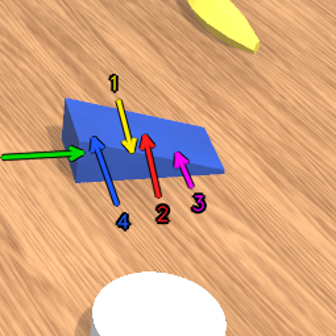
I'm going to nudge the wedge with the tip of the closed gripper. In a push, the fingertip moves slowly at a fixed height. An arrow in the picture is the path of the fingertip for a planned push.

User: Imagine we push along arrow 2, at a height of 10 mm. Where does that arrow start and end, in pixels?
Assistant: From (158, 196) to (145, 136)

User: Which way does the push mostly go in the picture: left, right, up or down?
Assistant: up

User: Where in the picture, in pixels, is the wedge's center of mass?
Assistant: (123, 143)

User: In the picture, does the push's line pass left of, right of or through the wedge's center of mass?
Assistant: Right of it

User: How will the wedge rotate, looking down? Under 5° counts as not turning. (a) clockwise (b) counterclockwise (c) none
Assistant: b
